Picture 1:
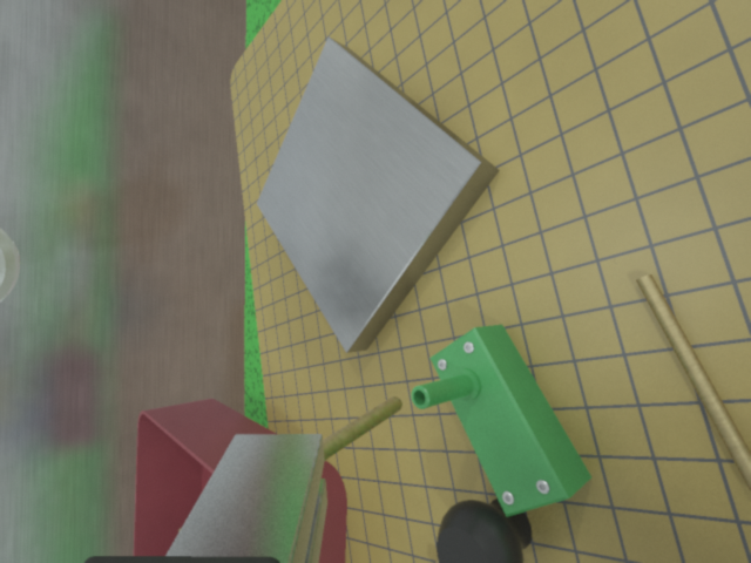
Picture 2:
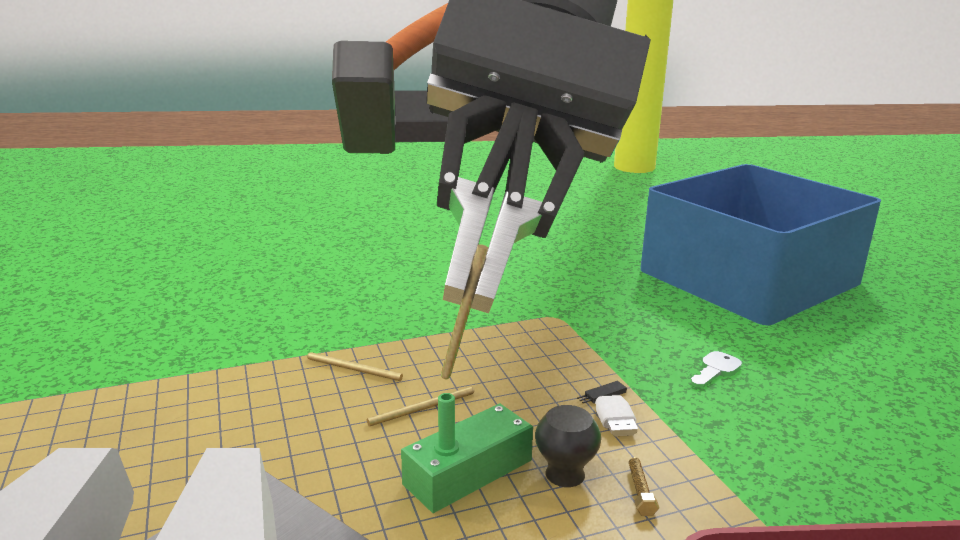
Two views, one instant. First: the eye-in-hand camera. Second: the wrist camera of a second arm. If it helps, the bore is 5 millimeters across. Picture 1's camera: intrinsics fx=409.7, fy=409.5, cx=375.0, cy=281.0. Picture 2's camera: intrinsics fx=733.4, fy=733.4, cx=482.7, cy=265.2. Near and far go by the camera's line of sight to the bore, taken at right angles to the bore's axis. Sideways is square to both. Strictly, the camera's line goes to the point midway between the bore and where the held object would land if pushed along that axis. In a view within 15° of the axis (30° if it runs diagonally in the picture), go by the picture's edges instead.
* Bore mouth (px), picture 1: (419, 397)
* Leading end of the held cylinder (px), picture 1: (399, 401)
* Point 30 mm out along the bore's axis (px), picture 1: (349, 417)
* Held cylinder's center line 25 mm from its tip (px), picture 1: (338, 441)
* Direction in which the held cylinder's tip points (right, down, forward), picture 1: [0.70, -0.23, 0.68]
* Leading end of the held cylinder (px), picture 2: (444, 378)
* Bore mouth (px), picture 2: (446, 397)
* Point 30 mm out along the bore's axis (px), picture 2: (445, 338)
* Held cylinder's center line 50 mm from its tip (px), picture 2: (473, 279)
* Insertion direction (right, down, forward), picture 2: [-0.01, 0.92, 0.40]
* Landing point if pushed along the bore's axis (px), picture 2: (444, 396)
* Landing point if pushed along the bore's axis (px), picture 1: (419, 395)
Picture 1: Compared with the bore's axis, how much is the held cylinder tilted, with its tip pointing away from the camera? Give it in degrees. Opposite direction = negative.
-6
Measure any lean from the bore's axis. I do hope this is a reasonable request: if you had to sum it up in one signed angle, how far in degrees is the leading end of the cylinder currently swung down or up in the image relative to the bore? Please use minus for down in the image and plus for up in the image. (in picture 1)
+13°
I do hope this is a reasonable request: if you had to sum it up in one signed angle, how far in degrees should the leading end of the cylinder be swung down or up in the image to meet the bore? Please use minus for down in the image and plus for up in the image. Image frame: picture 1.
-13°
